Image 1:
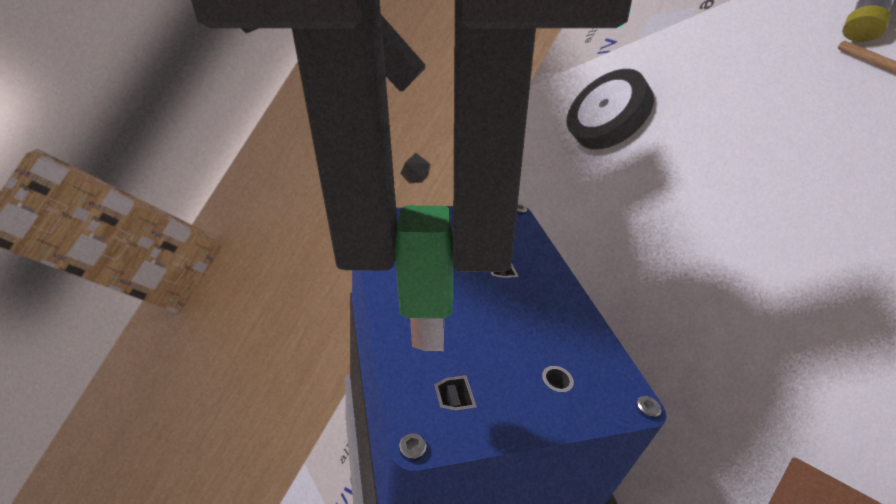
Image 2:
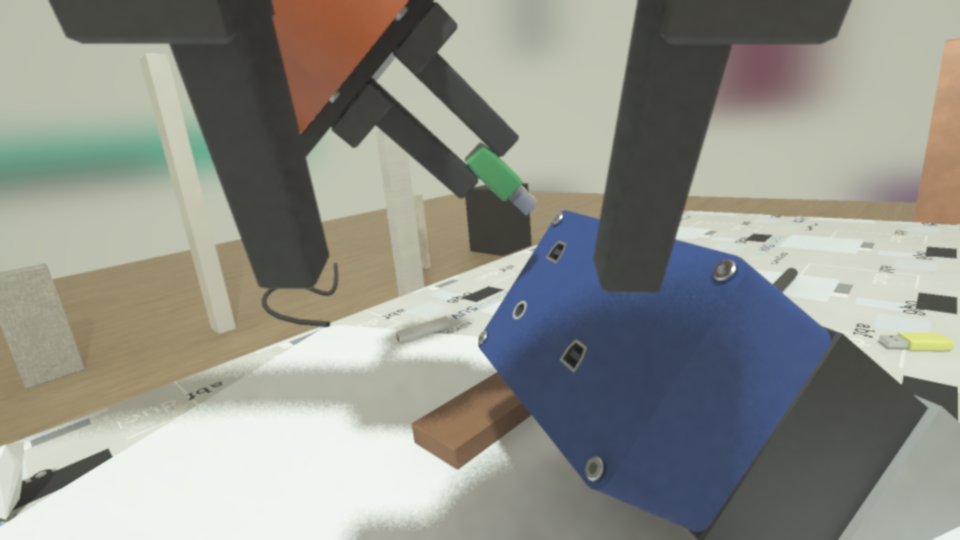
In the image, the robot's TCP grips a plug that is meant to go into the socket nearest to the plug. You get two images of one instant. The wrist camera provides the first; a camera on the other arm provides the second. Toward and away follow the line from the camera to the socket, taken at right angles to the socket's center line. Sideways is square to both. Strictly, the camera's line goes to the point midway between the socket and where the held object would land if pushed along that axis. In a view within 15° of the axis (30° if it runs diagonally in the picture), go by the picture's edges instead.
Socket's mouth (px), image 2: (556,251)
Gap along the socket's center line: 23.1 mm

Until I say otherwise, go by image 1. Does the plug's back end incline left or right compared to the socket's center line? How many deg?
7° left

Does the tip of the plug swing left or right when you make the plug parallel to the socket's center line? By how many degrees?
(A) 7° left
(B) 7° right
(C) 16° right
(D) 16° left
A

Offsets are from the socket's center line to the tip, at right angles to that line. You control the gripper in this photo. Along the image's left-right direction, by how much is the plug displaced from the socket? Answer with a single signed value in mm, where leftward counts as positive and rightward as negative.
+9.0 mm

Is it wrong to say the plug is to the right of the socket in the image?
Yes
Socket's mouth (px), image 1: (454,393)
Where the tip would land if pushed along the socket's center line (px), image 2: (568,233)
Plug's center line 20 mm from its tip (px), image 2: (498,175)
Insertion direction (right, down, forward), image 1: [-0.12, 0.78, 0.61]
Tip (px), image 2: (530,206)

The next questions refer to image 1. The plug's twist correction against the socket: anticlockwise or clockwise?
The twist correction is anticlockwise.

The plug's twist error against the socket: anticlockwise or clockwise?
The twist error is clockwise.

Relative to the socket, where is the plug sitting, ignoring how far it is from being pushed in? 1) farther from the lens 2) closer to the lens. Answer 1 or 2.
2
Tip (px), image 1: (428,338)
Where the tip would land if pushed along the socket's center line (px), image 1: (419,396)
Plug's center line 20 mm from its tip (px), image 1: (426,273)
